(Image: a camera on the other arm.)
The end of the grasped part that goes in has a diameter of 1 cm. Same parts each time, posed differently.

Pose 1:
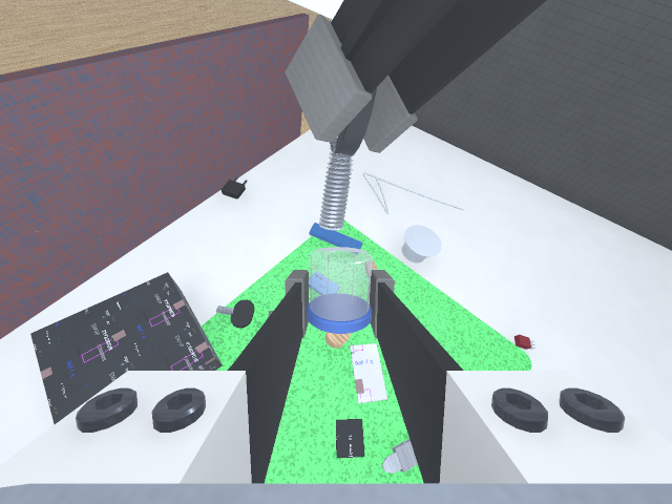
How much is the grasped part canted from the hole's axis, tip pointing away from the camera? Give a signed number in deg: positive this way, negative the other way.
7
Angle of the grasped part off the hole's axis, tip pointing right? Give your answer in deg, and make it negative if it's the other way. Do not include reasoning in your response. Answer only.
-7
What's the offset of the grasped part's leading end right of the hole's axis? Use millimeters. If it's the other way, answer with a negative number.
-4.5
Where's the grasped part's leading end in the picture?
(330, 226)
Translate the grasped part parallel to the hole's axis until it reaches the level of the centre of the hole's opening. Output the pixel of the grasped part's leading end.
(330, 255)

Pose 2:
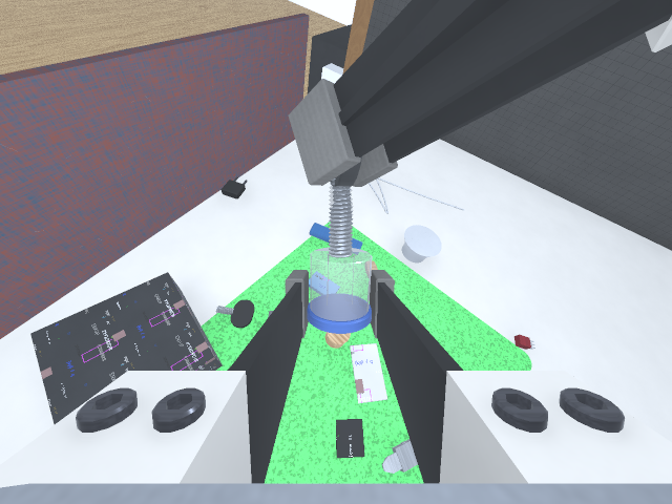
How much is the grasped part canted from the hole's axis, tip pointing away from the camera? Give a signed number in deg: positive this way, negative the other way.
-1
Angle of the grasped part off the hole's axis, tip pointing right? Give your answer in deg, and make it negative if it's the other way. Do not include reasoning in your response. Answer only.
1
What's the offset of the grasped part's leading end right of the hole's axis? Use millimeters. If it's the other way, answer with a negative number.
-0.3
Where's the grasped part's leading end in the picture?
(340, 254)
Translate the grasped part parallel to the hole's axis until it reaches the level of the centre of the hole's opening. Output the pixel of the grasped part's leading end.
(340, 255)

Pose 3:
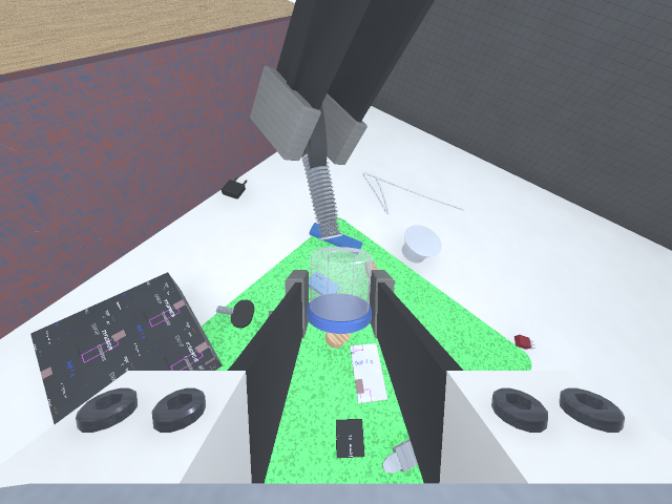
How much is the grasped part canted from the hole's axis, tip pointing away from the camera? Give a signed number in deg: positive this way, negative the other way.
-10
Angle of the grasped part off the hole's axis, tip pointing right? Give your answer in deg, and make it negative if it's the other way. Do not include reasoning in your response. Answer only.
13
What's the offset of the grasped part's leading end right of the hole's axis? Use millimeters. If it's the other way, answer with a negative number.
-4.2
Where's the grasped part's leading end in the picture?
(331, 238)
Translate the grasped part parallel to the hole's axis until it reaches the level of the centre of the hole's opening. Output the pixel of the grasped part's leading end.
(330, 255)

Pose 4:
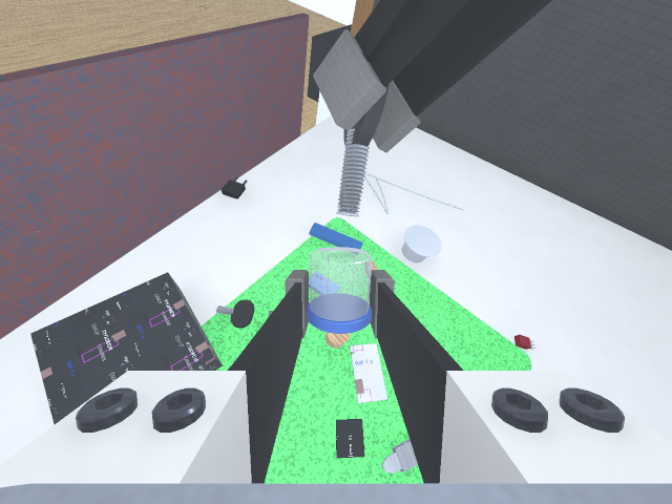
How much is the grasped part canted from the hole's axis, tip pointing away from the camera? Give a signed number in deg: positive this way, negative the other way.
-8
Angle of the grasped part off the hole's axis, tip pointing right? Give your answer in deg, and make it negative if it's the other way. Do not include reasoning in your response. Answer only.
-6
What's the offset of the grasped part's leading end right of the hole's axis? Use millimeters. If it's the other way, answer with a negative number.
2.1
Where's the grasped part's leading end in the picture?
(347, 215)
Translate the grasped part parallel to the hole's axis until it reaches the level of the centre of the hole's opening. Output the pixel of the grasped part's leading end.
(346, 252)

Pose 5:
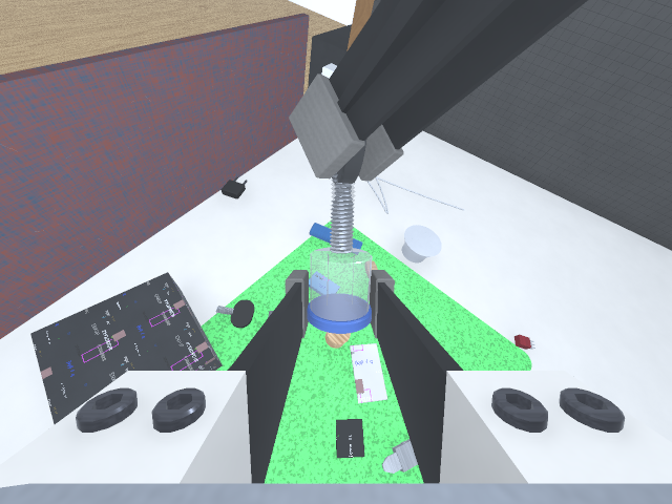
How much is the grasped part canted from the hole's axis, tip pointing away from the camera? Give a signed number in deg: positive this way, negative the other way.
0
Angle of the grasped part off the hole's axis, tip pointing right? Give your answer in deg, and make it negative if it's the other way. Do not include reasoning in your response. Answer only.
0
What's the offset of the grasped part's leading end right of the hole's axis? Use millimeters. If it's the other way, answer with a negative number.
0.0
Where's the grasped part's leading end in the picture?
(341, 250)
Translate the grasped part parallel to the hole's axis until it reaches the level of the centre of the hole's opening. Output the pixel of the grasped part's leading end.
(341, 254)

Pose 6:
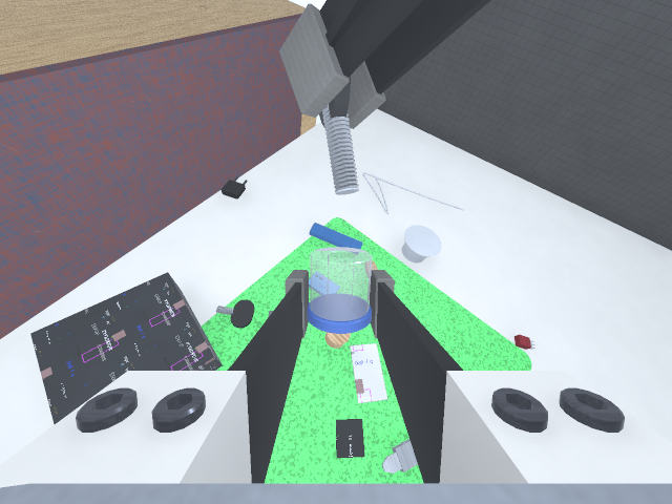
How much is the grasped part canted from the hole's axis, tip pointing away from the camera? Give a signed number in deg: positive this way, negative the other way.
-12
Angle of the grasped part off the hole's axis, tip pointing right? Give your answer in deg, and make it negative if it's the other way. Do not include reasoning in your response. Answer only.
11
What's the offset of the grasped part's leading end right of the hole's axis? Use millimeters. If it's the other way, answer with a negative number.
1.7
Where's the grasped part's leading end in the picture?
(347, 192)
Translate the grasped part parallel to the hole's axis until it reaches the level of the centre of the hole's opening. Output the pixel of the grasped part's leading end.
(345, 254)

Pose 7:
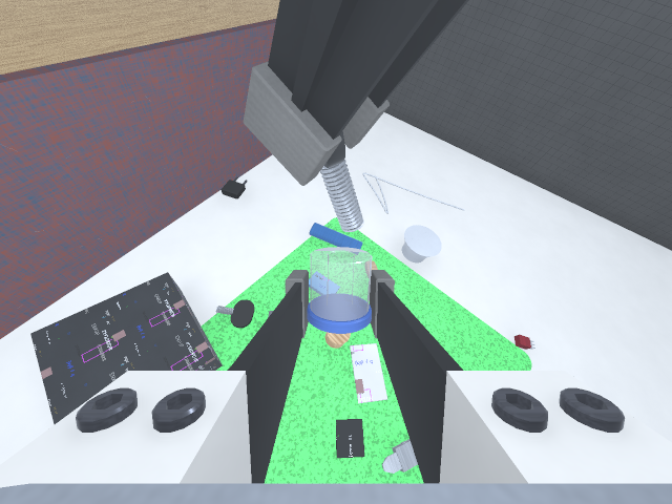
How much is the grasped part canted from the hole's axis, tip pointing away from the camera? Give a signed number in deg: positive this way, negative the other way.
25
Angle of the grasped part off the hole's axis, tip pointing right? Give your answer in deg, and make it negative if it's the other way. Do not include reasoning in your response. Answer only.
18
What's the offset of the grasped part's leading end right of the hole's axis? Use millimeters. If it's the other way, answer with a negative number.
4.4
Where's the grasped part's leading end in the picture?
(352, 225)
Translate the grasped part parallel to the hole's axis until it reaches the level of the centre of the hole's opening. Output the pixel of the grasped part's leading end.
(351, 254)

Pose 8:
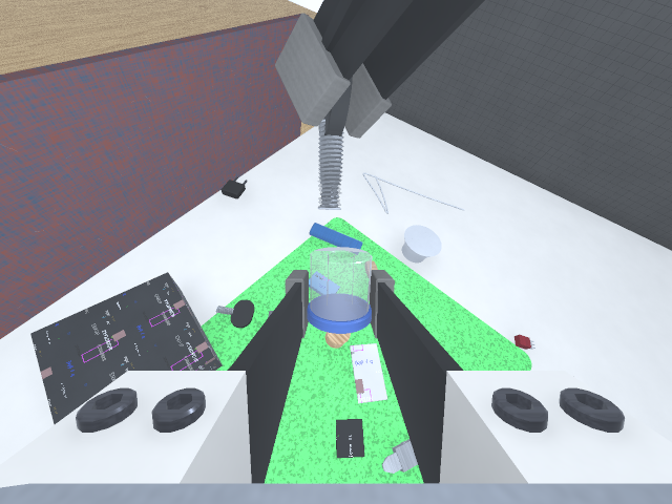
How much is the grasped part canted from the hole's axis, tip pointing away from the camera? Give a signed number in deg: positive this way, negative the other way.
-2
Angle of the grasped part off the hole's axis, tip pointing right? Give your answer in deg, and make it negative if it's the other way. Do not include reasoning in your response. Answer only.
0
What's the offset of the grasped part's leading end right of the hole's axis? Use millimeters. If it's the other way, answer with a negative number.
-5.3
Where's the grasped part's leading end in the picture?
(329, 209)
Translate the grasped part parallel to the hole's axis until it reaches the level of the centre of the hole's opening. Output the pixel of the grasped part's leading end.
(328, 252)
